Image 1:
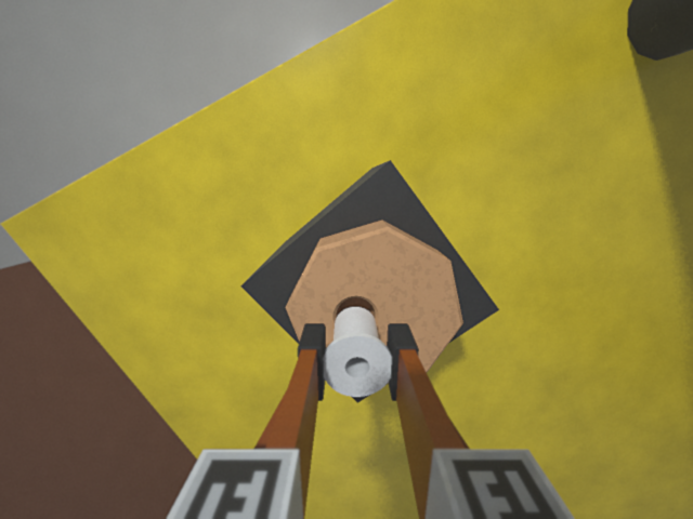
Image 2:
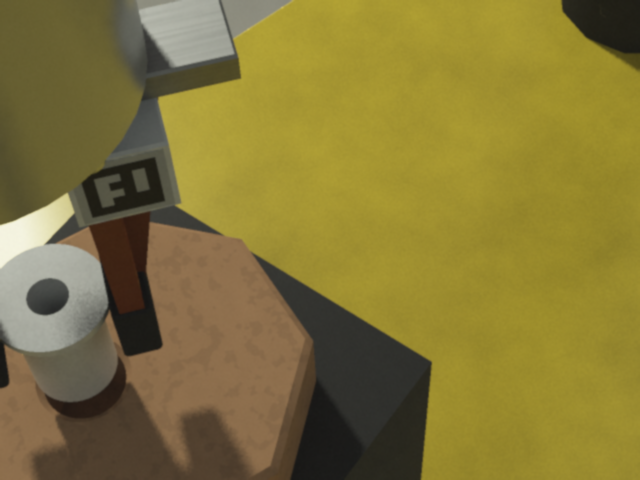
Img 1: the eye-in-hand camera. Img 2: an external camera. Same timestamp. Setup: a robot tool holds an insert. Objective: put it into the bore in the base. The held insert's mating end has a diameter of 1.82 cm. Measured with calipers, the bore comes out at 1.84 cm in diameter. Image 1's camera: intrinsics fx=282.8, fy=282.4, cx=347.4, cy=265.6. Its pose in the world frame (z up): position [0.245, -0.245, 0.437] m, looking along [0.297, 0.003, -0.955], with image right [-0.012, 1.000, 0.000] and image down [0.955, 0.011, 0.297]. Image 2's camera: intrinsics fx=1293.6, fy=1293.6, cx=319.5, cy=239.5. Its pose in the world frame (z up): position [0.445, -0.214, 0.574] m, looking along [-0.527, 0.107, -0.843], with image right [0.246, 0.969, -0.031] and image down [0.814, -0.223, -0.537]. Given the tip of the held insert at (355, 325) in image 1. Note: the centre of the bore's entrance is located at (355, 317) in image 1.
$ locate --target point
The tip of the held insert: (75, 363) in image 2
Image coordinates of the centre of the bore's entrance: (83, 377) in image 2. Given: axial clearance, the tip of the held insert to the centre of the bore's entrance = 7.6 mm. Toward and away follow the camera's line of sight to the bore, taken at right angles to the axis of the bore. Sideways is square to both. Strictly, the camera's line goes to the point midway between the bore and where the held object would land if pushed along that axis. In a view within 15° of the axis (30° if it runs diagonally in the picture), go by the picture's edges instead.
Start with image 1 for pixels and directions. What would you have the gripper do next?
It's lined up and straight, so slide it straight in.
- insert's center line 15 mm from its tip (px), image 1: (356, 344)
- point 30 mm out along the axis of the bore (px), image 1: (358, 355)
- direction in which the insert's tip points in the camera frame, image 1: [0.00, -0.30, 0.95]
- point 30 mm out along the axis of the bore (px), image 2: (56, 310)
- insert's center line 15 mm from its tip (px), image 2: (61, 330)
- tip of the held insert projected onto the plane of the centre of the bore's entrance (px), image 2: (82, 379)
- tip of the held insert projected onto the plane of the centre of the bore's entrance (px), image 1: (354, 317)
